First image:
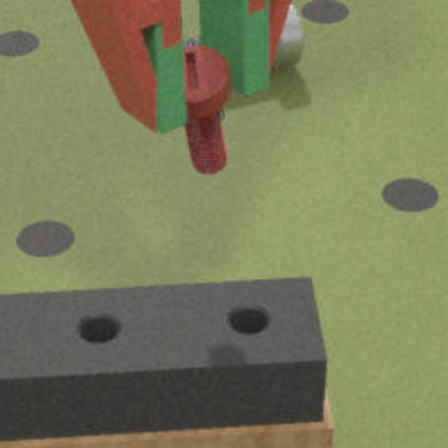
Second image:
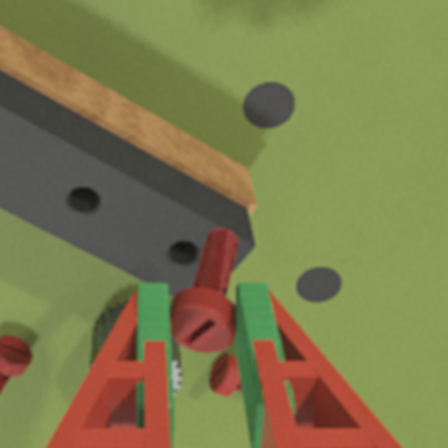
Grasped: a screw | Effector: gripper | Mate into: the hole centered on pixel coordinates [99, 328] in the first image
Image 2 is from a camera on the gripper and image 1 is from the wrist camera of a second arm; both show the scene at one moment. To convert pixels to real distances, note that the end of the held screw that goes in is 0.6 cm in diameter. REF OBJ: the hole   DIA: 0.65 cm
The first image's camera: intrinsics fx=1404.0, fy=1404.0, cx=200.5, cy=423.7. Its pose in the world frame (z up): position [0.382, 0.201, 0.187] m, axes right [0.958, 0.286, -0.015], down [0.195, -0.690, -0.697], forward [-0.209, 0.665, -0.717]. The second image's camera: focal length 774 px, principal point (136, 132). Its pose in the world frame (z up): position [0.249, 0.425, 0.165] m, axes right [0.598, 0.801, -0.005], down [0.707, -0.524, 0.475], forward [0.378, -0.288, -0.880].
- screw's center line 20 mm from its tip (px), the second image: (201, 324)
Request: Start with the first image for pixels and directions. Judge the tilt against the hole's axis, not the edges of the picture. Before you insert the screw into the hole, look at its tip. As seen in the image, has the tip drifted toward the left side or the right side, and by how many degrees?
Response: The right side, 7.6 degrees
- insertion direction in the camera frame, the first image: [0.01, 0.70, 0.72]
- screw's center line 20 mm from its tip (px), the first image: (193, 78)
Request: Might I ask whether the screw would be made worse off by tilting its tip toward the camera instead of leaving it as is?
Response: No
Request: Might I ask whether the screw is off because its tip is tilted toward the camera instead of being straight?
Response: No
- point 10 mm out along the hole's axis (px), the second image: (80, 229)
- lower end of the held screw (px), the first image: (209, 161)
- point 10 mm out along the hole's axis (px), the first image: (94, 281)
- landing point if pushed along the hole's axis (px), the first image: (211, 252)
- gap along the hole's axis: 19.2 mm
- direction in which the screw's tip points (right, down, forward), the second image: [0.26, -0.58, 0.77]
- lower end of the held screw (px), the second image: (222, 239)
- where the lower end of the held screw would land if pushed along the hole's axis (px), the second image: (213, 183)
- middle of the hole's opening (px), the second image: (83, 201)
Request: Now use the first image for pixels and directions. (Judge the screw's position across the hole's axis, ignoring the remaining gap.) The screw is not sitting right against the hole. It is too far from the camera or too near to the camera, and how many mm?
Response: Too far from the camera, by 18.5 mm.
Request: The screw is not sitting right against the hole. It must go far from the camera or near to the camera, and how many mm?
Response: Near to the camera, by 18.5 mm.
